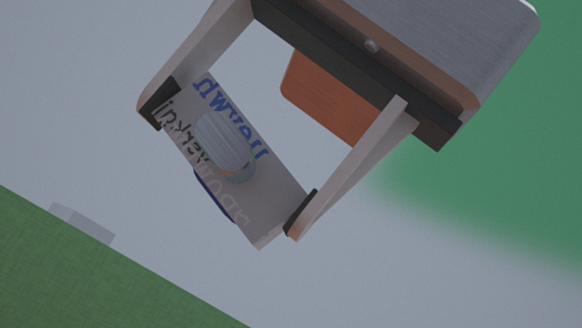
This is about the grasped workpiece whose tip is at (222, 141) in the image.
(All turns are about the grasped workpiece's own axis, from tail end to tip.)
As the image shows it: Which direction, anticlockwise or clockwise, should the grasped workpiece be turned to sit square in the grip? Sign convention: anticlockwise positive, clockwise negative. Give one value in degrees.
13
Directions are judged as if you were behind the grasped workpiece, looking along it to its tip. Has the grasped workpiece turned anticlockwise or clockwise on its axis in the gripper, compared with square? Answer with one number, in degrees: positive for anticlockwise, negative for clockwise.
13
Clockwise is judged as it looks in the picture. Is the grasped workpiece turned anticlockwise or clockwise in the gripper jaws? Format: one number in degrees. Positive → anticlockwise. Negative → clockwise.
-13
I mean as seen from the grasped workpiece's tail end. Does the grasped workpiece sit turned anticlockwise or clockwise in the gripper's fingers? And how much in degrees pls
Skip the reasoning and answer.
13 degrees anticlockwise
